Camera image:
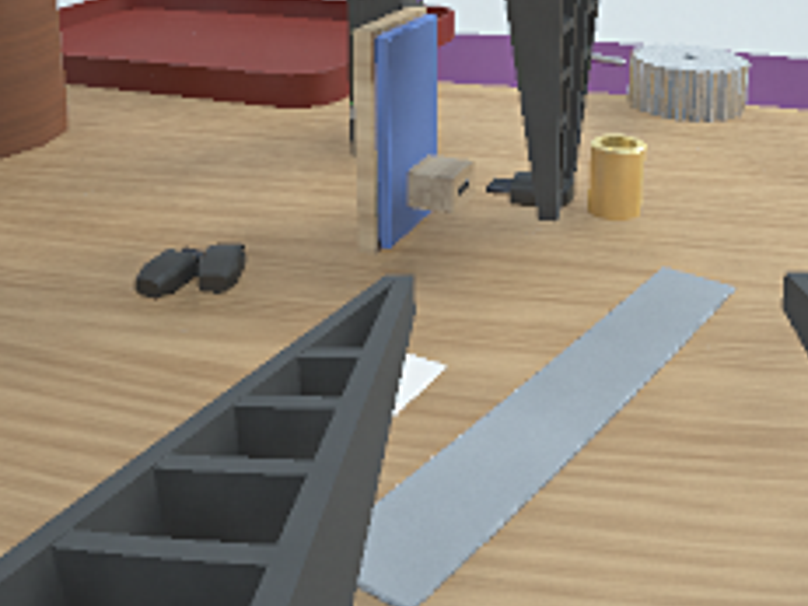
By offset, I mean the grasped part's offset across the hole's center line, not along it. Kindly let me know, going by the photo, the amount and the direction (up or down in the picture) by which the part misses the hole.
Up, 2 mm
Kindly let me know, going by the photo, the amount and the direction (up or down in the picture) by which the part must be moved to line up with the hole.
Down, 2 mm
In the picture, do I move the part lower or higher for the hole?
Move it lower in the picture.
